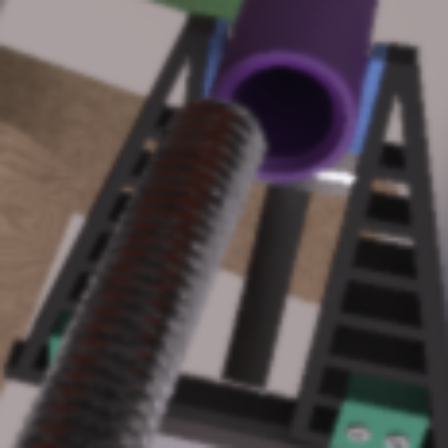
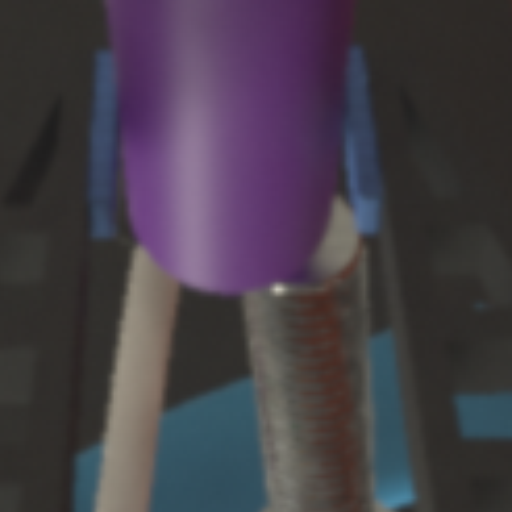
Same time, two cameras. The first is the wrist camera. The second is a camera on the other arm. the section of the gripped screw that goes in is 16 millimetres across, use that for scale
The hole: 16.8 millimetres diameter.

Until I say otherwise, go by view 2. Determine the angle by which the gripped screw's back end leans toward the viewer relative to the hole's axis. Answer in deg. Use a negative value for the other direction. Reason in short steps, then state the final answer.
Tip at [300, 234]
50 mm back along its center line: [318, 451]
If it were straight, that would be at [288, 397]
The difference has a component of 54.7 px toward the viewer
At about 6.92 px/mm, that's 54.7 / 6.92 = 7.9 mm
Its back end leans asin(7.9 / 50) = 9° that way, so its tip points away from the viewer
So: 9
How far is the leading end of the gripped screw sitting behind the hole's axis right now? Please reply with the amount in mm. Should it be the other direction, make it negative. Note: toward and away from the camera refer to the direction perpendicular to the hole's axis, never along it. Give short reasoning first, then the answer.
Tip at [300, 234], hole at [231, 197]
Gap along the axis ≈ 10.1 mm
Pushed straight in, it lands at [303, 192]
Its miss has a component of 8.6 px away from the viewer
Scale that way ≈ 7.65 px/mm
Offset = 8.6 / 7.65 = 1.1 mm
So: 1.1
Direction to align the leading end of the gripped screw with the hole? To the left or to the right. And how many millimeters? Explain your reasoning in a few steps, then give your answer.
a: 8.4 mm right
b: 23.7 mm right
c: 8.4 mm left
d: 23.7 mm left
Tip at [300, 234], hole at [231, 197]
Gap along the axis ≈ 10.1 mm
Pushed straight in, it lands at [303, 192]
Its miss has a component of 71.9 px to the right
Scale that way ≈ 8.51 px/mm
Offset = 71.9 / 8.51 = 8.4 mm
So: c
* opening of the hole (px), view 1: [279, 118]
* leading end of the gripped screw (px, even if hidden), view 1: [216, 136]
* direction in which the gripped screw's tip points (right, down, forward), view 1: [0.39, -0.68, 0.62]
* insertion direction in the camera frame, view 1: [0.32, -0.58, 0.75]
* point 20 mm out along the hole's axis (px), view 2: [231, 276]
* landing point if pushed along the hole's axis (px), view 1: [226, 106]
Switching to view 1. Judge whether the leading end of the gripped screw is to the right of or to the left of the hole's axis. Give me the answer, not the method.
left
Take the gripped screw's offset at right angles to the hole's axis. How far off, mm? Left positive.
8.5 mm
